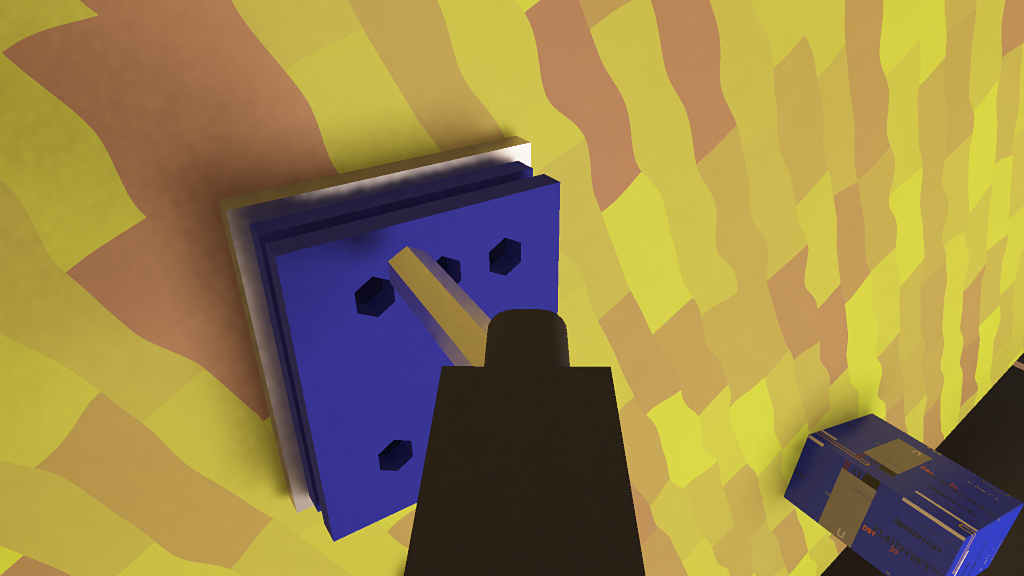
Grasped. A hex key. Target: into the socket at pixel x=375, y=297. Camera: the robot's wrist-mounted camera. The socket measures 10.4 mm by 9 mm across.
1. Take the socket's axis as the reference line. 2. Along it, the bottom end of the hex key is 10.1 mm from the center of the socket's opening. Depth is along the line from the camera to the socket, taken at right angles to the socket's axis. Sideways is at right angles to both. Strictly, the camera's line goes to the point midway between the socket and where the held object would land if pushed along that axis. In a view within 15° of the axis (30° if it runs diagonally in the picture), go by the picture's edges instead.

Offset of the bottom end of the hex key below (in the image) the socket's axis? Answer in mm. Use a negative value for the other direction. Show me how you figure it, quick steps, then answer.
Tip at (407, 266), socket at (375, 297)
Gap along the axis ≈ 10.1 mm
Pushed straight in, it lands at (387, 247)
Its miss has a component of 43.7 px toward the top of the picture
Scale that way ≈ 4.66 px/mm
Offset = 43.7 / 4.66 = 9.4 mm
=> -9.4
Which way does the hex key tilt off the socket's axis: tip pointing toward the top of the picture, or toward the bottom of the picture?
Up
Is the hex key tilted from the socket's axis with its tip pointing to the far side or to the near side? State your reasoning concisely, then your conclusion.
Tip at (407, 266)
30 mm back along its center line: (470, 339)
If it were straight, that would be at (483, 334)
The difference has a component of 5.6 px to the near side
At about 4.25 px/mm, that's 5.6 / 4.25 = 1.3 mm
Its rear end leans asin(1.3 / 30) = 2° that way, so its tip points to the far side
=> Far side
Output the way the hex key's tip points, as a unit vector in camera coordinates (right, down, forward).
[-0.48, -0.44, 0.76]
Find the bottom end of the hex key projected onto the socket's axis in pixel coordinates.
(394, 317)
